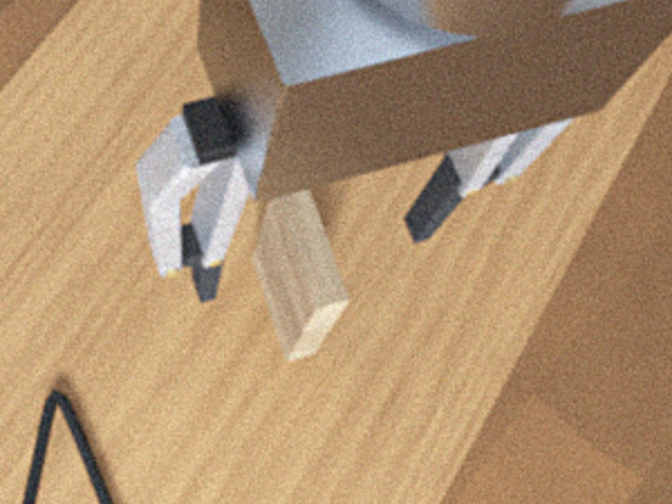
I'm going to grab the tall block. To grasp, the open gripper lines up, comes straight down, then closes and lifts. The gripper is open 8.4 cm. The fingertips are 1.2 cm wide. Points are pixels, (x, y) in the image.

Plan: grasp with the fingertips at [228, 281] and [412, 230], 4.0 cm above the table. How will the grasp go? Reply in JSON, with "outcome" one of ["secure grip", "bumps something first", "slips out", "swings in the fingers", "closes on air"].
{"outcome": "secure grip"}
